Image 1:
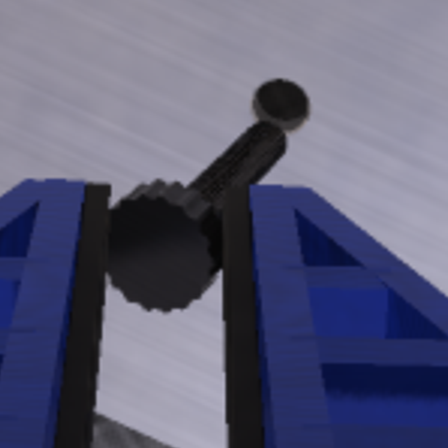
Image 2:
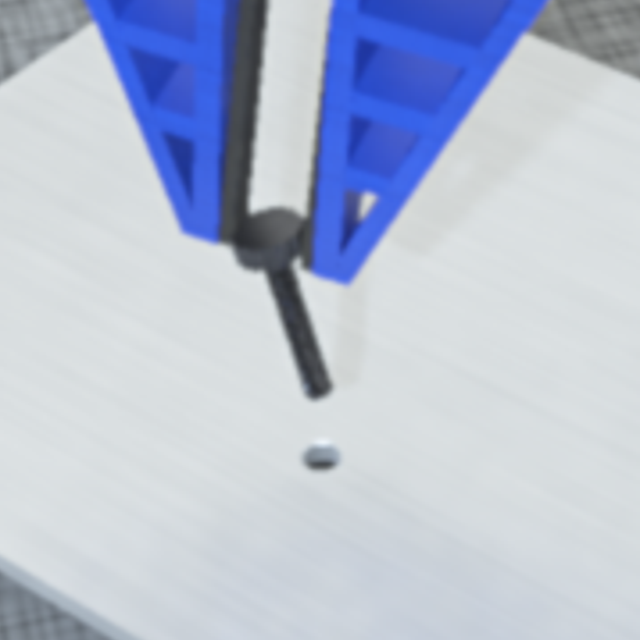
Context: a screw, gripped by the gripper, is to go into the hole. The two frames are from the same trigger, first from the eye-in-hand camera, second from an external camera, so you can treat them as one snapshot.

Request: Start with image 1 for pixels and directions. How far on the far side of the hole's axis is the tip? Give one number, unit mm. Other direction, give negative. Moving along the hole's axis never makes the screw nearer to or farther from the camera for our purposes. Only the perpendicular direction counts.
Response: -0.6
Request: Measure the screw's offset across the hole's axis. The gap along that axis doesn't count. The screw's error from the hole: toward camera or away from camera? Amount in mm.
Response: Toward camera, 0.6 mm.
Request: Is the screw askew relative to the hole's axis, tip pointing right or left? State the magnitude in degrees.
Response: right, 11.9°
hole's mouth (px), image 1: (280, 106)
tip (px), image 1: (267, 140)
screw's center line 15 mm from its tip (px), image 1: (182, 225)
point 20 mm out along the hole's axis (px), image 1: (238, 227)
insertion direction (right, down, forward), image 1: [0.16, -0.26, 0.95]
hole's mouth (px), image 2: (321, 456)
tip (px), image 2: (319, 392)
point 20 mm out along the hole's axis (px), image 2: (307, 298)
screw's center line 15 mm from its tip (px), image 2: (278, 266)
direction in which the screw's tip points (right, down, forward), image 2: [0.25, 0.81, 0.52]
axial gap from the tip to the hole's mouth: 7.8 mm
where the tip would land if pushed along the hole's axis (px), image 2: (324, 451)
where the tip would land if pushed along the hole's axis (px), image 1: (282, 98)
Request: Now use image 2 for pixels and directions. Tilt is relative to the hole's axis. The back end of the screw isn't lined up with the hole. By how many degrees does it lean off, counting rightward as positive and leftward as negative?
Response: -10.6°
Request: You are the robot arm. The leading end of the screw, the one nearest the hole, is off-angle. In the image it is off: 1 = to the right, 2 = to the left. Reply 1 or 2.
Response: 1
